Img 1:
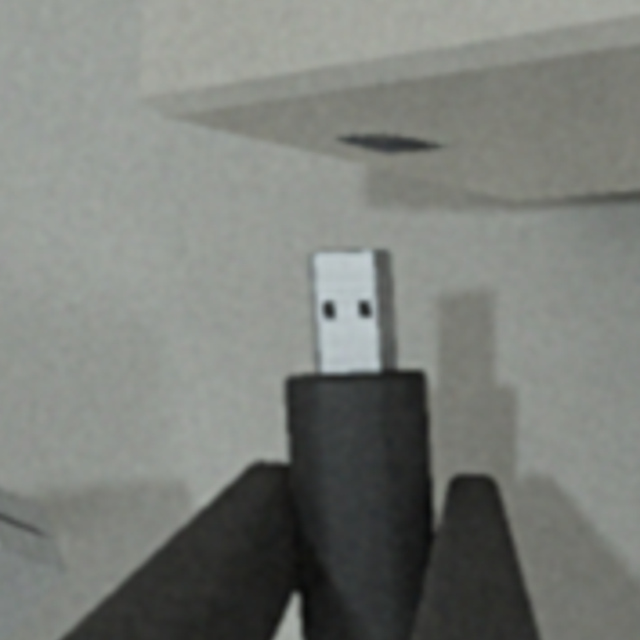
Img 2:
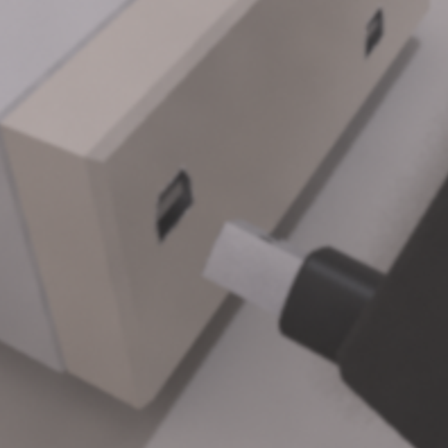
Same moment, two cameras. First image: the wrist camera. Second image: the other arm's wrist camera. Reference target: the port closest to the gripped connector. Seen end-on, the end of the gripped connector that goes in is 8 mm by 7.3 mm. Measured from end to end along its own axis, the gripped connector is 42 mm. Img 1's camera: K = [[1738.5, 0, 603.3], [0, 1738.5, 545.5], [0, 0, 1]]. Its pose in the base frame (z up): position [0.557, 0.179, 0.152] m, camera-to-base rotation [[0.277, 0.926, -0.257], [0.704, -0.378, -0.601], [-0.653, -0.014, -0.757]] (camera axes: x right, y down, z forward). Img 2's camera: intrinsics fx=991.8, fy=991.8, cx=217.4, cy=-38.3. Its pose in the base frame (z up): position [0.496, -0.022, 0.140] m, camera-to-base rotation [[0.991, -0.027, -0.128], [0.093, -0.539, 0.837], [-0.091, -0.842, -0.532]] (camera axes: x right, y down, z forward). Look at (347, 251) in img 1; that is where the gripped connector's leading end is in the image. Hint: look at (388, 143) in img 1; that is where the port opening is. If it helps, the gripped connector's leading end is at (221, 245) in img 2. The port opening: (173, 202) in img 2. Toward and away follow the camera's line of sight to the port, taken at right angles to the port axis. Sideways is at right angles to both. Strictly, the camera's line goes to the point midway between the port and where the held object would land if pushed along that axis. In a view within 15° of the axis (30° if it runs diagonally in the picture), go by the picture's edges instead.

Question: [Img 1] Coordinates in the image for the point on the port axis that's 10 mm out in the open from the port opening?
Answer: (382, 245)
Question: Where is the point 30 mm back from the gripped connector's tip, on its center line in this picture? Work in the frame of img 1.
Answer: (366, 549)
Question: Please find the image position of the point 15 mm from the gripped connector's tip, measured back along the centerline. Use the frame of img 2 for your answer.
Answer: (323, 298)
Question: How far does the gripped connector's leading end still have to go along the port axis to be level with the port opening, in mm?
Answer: 10.5 mm
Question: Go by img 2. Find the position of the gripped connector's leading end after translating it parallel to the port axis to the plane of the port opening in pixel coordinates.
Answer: (156, 218)
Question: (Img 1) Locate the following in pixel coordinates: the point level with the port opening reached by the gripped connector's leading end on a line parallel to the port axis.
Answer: (354, 144)
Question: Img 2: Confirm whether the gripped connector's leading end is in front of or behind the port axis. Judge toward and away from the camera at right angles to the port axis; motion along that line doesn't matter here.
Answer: in front
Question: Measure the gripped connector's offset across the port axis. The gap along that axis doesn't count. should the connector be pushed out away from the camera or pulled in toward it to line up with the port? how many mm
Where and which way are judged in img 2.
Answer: pushed out away from the camera, 3.1 mm
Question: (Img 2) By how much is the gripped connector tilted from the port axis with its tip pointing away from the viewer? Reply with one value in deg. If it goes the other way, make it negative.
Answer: -7
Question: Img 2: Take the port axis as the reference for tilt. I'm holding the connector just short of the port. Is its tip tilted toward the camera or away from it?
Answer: Toward the camera.
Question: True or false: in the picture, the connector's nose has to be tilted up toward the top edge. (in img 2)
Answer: False
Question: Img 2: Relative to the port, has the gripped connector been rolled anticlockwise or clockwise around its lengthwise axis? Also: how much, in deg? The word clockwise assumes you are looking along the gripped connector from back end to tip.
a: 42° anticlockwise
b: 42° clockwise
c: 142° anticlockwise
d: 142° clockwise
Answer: b
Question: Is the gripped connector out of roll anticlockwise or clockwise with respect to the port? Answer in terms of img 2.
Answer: clockwise
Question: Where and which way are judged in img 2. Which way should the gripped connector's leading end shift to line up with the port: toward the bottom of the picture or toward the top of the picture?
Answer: up
